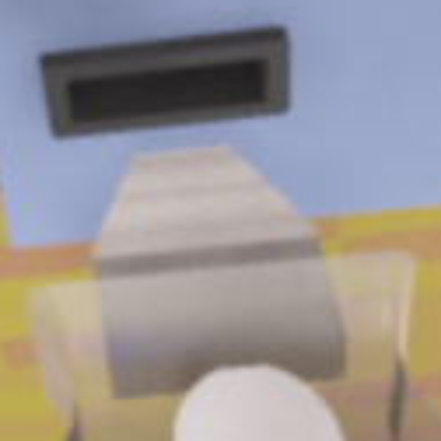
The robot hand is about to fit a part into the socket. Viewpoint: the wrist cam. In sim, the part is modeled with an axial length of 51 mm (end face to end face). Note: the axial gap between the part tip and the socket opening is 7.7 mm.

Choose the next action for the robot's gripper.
It's lined up and straight, so guide it straight in.
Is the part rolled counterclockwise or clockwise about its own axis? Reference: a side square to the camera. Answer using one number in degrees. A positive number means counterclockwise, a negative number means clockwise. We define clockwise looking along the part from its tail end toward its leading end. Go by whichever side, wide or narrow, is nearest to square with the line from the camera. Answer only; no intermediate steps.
-4.9
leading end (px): [181, 159]
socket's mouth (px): [167, 91]
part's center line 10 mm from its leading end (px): [203, 258]
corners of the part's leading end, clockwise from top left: [134, 155], [227, 144], [228, 163], [136, 173]
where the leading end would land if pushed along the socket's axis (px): [167, 91]
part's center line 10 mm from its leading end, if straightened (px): [203, 258]
